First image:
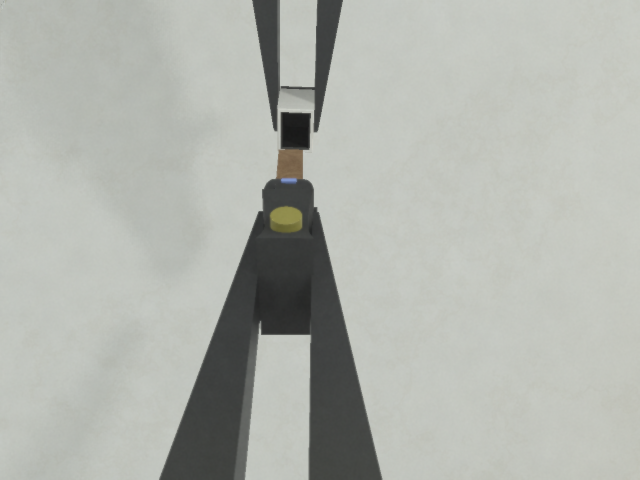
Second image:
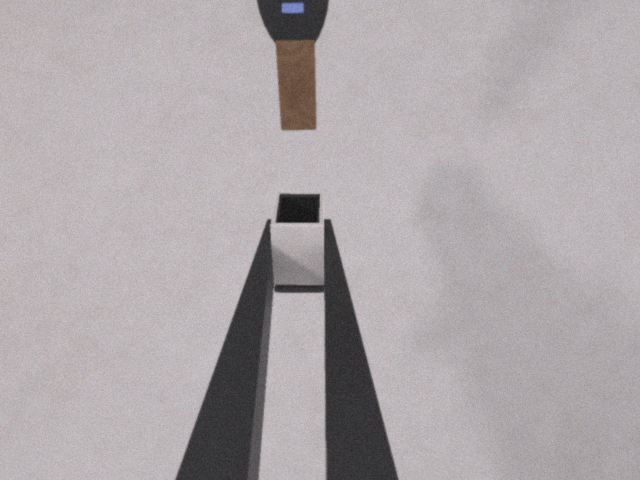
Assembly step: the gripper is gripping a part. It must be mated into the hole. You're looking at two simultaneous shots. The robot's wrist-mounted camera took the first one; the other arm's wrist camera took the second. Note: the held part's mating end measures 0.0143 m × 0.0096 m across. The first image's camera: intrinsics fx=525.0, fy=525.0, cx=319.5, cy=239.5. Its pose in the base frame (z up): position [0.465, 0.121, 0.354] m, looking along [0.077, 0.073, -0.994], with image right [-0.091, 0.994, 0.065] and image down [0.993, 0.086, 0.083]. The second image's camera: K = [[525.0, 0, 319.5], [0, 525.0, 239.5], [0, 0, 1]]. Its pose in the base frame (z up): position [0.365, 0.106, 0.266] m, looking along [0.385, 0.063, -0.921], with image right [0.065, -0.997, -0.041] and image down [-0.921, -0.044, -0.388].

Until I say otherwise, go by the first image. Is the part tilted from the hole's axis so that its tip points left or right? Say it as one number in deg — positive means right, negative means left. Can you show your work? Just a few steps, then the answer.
Tip at [291, 165]
50 mm back along its center line: [287, 239]
If it were straight, that would be at [285, 243]
The difference has a component of 2.6 px right
At about 3.11 px/mm, that's 2.6 / 3.11 = 0.8 mm
Its tail end leans asin(0.8 / 50) = 1° that way, so its tip points left
Answer: -1
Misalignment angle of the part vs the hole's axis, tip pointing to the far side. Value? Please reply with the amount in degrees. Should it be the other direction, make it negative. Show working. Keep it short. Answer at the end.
Tip at [291, 165]
50 mm back along its center line: [287, 239]
If it were straight, that would be at [285, 243]
The difference has a component of 4.2 px to the near side
At about 2.43 px/mm, that's 4.2 / 2.43 = 1.7 mm
Its tail end leans asin(1.7 / 50) = 2° that way, so its tip points to the far side
Answer: +2
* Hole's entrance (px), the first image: [295, 131]
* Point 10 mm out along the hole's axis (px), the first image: [294, 142]
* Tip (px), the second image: [299, 120]
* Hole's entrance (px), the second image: [298, 207]
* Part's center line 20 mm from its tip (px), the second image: [296, 47]
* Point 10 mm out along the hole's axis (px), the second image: [297, 178]
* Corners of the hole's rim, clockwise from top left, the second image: [281, 194], [317, 194], [317, 221], [278, 221]
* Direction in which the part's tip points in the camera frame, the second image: [0.02, 0.81, 0.58]
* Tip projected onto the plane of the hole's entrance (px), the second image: [301, 206]
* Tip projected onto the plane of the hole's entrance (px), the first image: [293, 133]
